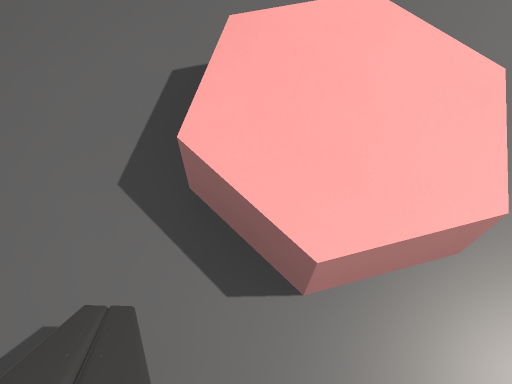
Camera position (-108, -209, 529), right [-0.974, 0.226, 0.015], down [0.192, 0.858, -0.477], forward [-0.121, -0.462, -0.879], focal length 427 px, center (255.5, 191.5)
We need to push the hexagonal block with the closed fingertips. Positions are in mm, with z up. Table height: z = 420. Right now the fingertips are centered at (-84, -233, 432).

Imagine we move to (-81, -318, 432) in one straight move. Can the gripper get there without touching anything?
Yes.

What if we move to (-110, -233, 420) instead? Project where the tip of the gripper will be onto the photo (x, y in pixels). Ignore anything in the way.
(233, 315)

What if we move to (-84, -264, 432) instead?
(106, 204)

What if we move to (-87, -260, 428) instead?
(125, 222)

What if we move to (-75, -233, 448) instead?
(44, 324)

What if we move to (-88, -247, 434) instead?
(128, 263)
